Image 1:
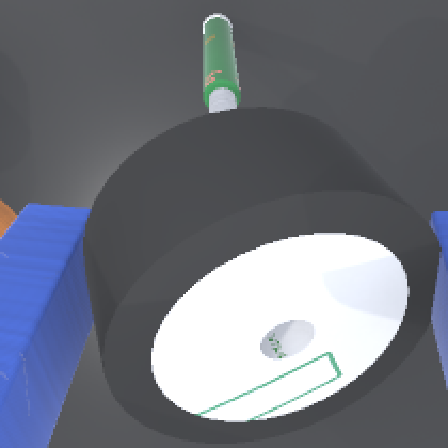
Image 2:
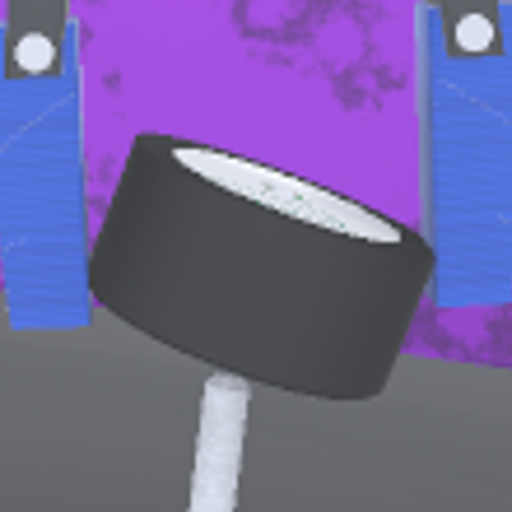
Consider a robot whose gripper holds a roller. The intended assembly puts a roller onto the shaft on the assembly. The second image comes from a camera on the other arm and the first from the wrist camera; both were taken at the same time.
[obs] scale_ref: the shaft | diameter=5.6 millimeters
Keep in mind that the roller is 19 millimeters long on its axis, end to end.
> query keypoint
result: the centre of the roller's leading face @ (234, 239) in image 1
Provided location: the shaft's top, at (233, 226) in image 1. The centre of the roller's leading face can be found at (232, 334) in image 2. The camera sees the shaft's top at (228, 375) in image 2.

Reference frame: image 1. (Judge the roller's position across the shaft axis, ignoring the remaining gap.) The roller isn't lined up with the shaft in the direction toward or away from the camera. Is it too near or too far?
Too near
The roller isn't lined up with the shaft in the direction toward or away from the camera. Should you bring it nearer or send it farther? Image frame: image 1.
Farther
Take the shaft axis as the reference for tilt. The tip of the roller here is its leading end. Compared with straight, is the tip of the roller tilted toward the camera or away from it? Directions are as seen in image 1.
The tip is tilted 3° toward the camera.
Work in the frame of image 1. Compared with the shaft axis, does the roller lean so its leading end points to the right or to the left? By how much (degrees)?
14° left
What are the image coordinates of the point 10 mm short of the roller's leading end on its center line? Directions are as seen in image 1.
(259, 286)
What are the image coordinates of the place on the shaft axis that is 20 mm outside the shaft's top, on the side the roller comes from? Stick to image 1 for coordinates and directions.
(244, 324)
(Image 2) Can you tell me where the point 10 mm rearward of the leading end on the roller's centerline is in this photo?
(260, 263)
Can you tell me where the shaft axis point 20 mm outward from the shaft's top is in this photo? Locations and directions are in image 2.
(248, 221)
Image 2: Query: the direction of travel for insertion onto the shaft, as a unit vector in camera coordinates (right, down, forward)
[-0.12, 0.99, 0.05]
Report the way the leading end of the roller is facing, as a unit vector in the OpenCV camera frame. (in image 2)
[-0.35, 0.93, 0.08]
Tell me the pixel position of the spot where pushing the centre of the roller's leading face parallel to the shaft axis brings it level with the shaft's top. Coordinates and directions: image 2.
(227, 372)
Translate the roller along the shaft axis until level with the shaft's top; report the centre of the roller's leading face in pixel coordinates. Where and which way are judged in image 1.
(232, 218)
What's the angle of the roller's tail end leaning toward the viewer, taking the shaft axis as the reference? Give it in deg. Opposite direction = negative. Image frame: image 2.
1
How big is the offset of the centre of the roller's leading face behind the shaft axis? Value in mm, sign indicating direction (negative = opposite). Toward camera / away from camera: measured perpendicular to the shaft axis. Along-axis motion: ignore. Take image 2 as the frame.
1.6
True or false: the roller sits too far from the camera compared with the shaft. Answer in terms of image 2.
True
